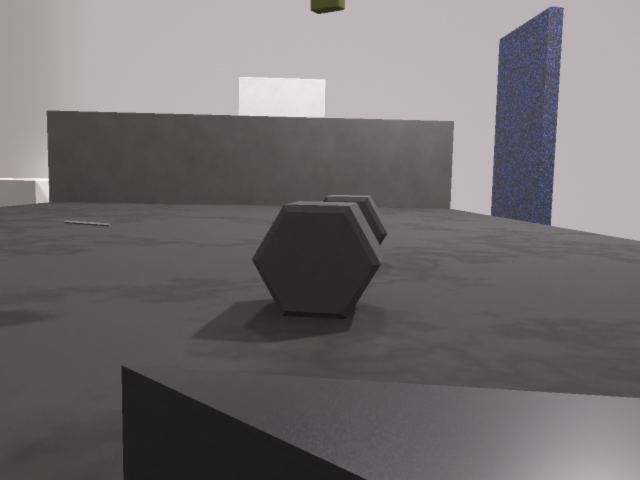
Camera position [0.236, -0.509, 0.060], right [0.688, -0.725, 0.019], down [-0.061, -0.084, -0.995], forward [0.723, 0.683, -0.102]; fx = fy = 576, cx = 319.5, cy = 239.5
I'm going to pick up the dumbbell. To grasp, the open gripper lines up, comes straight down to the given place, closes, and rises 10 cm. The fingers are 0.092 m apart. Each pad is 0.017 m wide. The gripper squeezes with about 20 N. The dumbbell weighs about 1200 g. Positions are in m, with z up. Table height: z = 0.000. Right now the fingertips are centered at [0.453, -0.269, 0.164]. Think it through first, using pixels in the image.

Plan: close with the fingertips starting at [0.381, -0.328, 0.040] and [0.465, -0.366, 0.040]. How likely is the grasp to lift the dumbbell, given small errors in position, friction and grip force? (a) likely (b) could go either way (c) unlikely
Open fingertips: [240, 230] and [435, 227]
Their height above the table: 0.040 m
Way in: clear.
The fingers overlap it by 0.010 m from their tips.
They meet a corner or a slope.
That's too steep for friction to hold.
Answer: c
